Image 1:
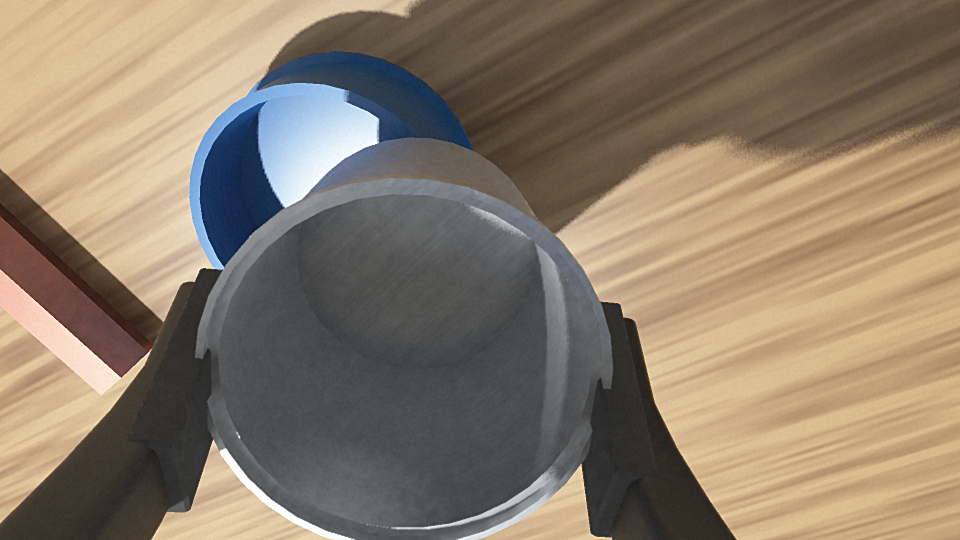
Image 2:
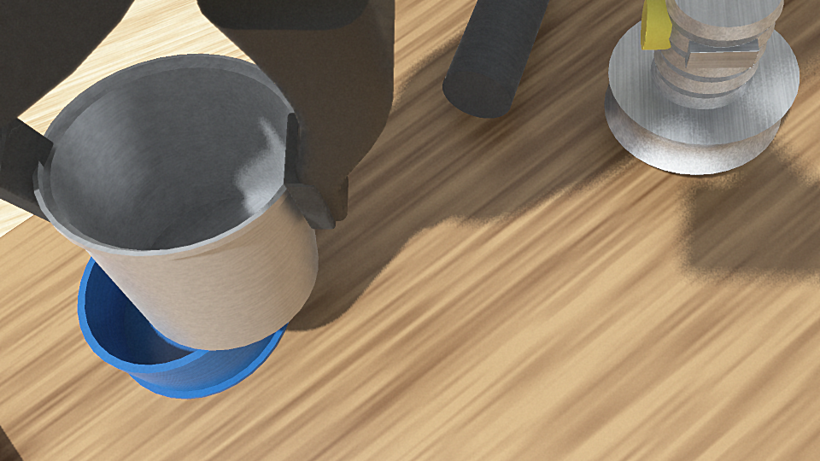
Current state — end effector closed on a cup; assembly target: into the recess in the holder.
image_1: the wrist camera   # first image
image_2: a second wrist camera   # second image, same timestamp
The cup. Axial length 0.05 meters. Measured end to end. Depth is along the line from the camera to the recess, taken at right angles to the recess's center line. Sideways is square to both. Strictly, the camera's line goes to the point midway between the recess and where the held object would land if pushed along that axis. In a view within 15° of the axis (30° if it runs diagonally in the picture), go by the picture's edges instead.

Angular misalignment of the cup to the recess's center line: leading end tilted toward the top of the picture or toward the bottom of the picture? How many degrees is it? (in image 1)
down, 6°
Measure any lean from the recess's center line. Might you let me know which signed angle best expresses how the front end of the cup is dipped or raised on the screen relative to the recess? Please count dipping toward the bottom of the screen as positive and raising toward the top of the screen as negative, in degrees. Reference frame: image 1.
+6°
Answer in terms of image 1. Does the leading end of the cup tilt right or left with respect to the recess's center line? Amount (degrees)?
left, 11°
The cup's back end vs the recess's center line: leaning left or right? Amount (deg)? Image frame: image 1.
right, 11°
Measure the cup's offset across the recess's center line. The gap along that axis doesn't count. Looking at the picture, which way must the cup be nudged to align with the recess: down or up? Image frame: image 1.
Up
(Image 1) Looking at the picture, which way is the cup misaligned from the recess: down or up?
Down
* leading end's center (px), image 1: x=417, y=260
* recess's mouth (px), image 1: x=319, y=220
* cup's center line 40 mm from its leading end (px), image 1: x=409, y=349
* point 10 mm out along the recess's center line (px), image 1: x=302, y=240
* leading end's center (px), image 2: x=229, y=267
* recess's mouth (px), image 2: x=168, y=276
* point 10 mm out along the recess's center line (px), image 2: x=149, y=262
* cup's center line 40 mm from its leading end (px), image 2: x=186, y=173
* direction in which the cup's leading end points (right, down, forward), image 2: [0.00, 0.57, 0.82]
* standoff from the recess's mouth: 6.8 mm
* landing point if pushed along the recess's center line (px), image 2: x=239, y=277
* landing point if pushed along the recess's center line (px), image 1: x=424, y=246
